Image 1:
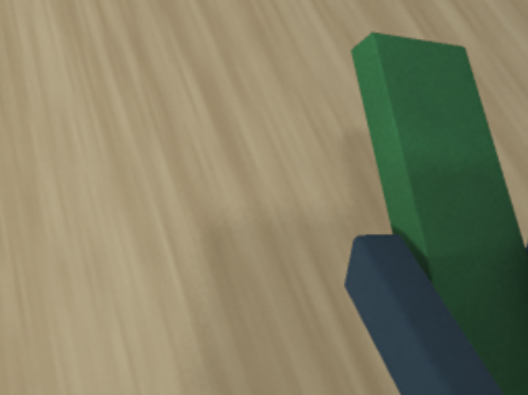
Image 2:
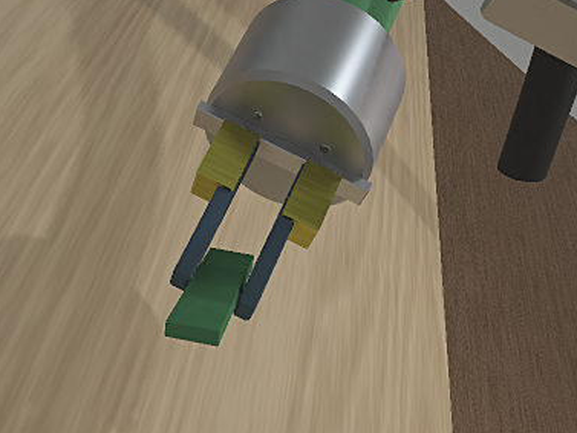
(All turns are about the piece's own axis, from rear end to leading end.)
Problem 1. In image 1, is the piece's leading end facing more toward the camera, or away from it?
Away
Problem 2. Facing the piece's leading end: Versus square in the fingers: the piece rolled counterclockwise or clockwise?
Counterclockwise
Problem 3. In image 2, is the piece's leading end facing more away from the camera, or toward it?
Toward
